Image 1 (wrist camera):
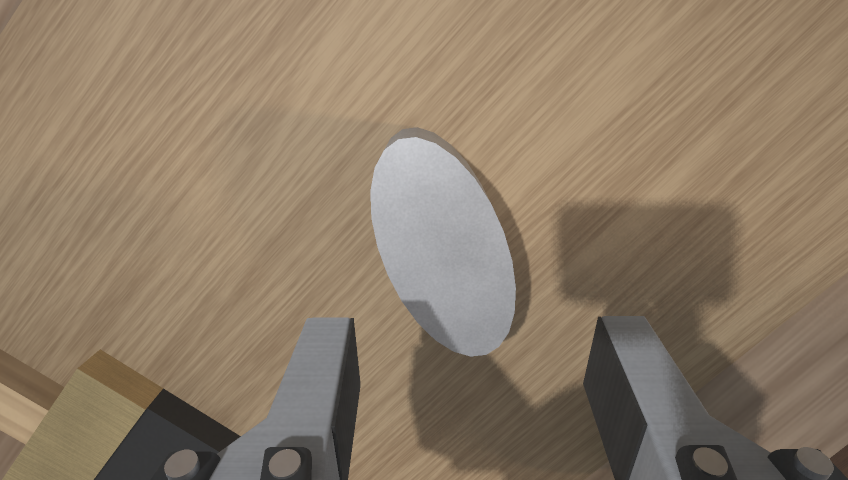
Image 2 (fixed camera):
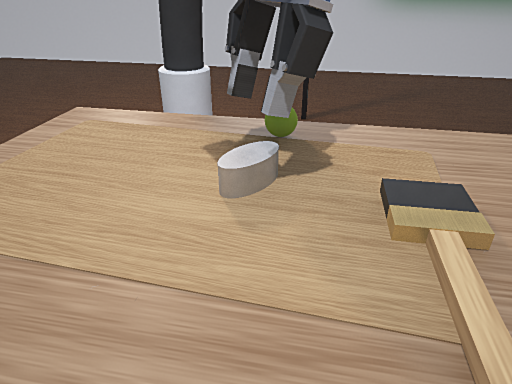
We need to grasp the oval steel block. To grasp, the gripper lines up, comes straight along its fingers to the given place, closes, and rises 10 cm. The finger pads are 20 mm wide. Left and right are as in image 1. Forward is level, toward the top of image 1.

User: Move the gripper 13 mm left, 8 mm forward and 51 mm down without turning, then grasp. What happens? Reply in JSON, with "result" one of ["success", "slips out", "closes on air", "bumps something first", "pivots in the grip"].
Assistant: {"result": "bumps something first"}

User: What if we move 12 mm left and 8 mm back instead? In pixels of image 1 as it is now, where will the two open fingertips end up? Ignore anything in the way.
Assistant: (303, 385) and (531, 384)

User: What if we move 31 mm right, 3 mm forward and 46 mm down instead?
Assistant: (480, 266) and (648, 265)

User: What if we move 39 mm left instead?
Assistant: (176, 352) and (408, 351)

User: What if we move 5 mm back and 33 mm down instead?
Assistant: (372, 307) and (553, 306)
